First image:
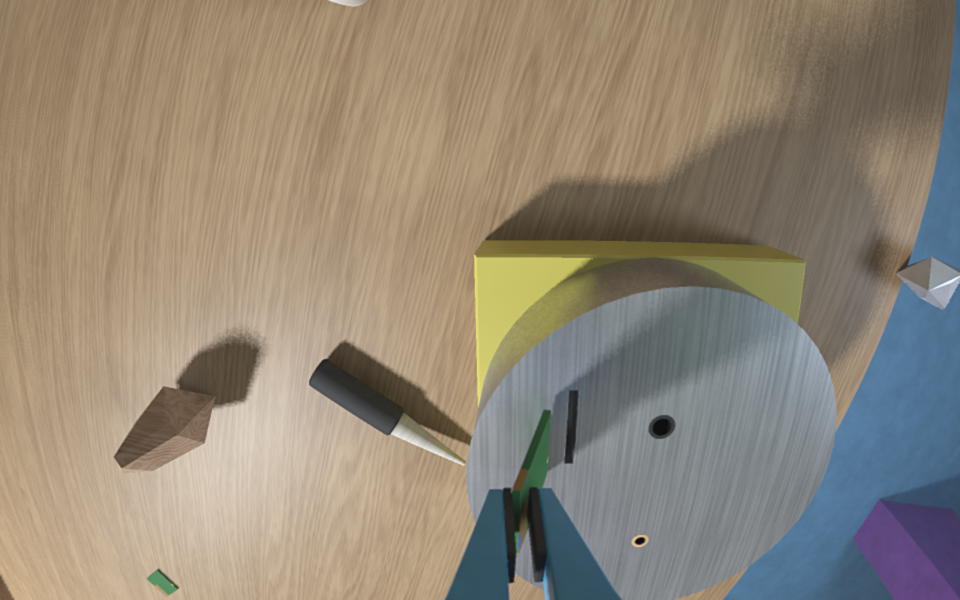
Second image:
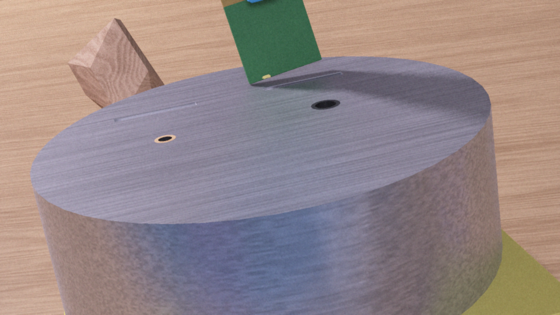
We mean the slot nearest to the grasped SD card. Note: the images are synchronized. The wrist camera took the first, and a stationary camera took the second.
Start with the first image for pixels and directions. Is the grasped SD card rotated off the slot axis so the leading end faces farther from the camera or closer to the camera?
closer
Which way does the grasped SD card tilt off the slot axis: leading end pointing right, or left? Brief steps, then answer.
Leading end at (545,442)
30 mm back along its center line: (518,518)
If it were straight, that would be at (548,509)
The difference has a component of 31.7 px left
At about 4.21 px/mm, that's 31.7 / 4.21 = 7.5 mm
Its back end leans asin(7.5 / 30) = 14° that way, so its leading end points right
Answer: right
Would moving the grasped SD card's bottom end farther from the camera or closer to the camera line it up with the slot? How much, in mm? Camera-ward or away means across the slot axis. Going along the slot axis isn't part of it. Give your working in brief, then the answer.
The first image: leading end at (545,442), slot at (571,428)
The second image: leading end at (285,71), slot at (303,81)
Let g be the gap along the axis, d the offset away from the first image's camera, and s the offset to the right in the first image
s ≈ -7.7 mm
In the first image it looks 2.9 mm out along the axis: 0.52 g + 0.85 d + 0.05 s = 2.9
In the second image it looks 3.7 mm out along the axis: 0.96 g - 0.09 d - 0.27 s = 3.7
Solving: g = 1.9 mm, d = 2.7 mm
Answer: 2.7 mm closer
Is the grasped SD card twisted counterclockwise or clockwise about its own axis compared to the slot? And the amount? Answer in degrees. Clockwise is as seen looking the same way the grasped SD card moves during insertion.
1° clockwise
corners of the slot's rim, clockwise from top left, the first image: (569,390), (578,390), (573,463), (564,463)
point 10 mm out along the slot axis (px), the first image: (574,447)
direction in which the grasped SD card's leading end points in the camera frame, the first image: [0.33, -0.38, 0.87]
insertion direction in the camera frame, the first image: [0.10, -0.27, 0.96]
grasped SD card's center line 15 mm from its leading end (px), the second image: (270,25)
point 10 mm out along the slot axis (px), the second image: (298,49)
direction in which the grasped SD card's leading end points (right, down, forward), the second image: [0.32, 0.94, 0.14]
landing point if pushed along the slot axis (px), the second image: (286,77)
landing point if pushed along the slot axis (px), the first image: (545,439)
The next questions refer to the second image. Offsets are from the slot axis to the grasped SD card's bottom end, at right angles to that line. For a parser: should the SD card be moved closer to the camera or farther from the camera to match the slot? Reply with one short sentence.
It should be moved closer to the camera.
